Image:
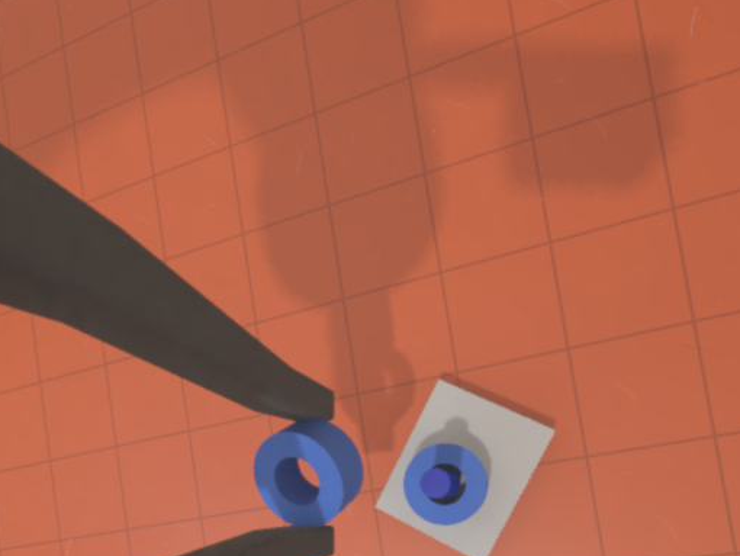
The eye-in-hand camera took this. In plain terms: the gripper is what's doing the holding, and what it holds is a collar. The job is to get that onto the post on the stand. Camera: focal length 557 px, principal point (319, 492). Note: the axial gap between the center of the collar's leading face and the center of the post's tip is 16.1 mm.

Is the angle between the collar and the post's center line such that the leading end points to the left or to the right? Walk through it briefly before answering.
Leading end at (319, 464)
10 mm back along its center line: (302, 477)
If it were straight, that would be at (308, 463)
The difference has a component of 6.9 px to the left
At about 3.26 px/mm, that's 6.9 / 3.26 = 2.1 mm
Its tail end leans asin(2.1 / 10) = 12° that way, so its leading end points to the right
Final answer: Right
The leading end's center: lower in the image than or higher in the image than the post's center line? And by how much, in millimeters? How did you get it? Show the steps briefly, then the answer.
Leading end at (319, 464), post at (435, 483)
Gap along the axis ≈ 16.1 mm
Pushed straight on, it lands at (334, 466)
Its miss has a component of 17.3 px toward the top of the picture
Scale that way ≈ 3.1 px/mm
Offset = 17.3 / 3.1 = 5.6 mm
Final answer: Higher, 5.6 mm
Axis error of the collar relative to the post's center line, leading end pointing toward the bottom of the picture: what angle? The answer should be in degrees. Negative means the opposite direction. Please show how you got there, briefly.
Leading end at (319, 464)
10 mm back along its center line: (302, 477)
If it were straight, that would be at (308, 463)
The difference has a component of 13.5 px toward the bottom of the picture
At about 3.47 px/mm, that's 13.5 / 3.47 = 3.9 mm
Its tail end leans asin(3.9 / 10) = 23° that way, so its leading end points toward the top of the picture
Final answer: -23
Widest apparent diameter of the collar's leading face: 98 px
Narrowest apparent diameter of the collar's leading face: 78 px
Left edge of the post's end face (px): (420, 483)
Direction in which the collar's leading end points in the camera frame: [0.48, -0.39, 0.78]
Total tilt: 26 deg
